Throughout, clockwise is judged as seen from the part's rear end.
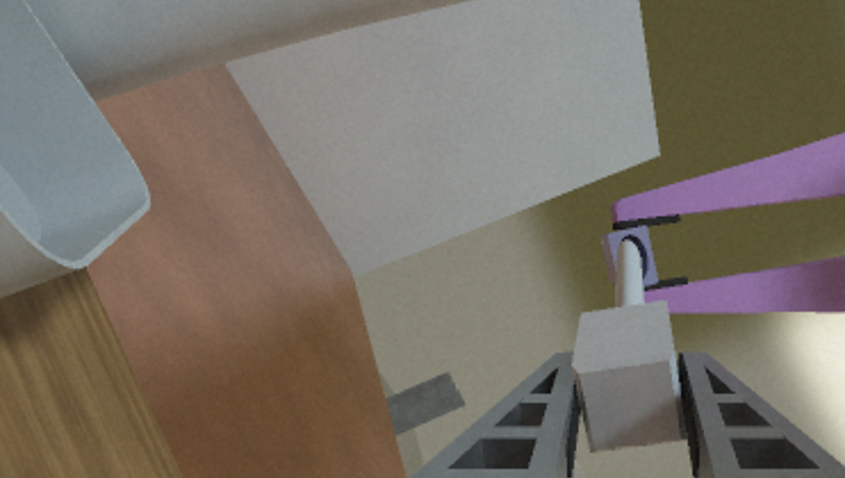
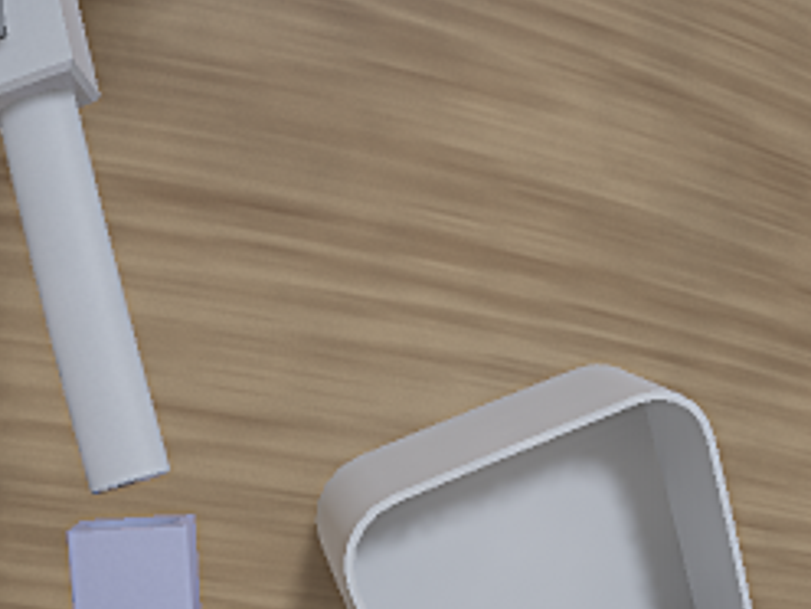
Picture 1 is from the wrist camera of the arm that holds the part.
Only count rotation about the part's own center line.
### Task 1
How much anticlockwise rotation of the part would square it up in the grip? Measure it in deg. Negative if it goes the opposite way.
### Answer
-9
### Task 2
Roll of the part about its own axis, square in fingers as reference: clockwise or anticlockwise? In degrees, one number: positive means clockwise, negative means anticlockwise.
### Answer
-9
